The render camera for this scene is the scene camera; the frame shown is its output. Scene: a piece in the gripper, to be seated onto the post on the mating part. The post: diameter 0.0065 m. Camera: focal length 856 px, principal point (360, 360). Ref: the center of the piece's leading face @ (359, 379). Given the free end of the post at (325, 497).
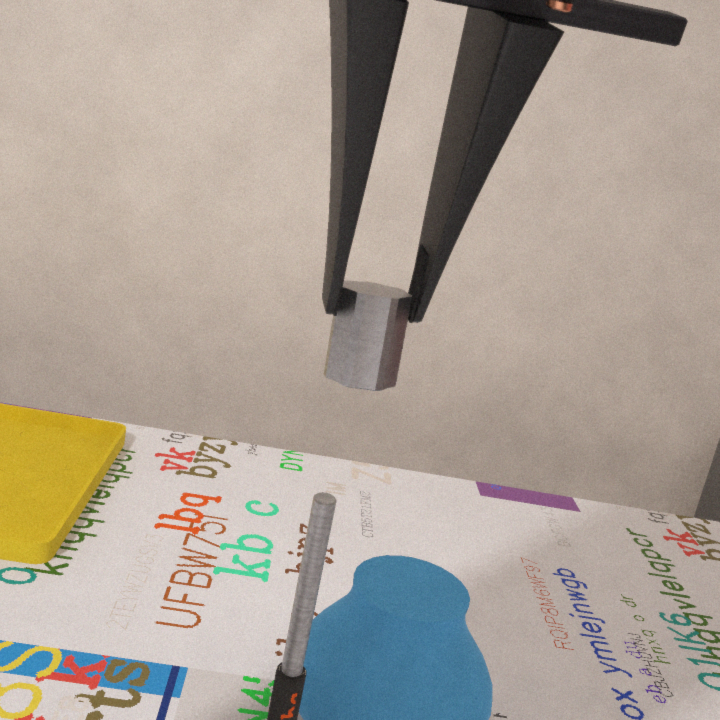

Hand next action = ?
Tilt the piece's back end 8° nearer to the camera, pivoting on its leading end. Shift the piece 3 mm to the left and 2 mm further from the camera. Then guide it straight on.
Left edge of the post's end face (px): (315, 495)
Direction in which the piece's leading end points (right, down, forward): [-0.16, 0.95, 0.25]
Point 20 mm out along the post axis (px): (337, 434)
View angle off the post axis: 58°
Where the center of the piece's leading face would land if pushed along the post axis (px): (334, 503)
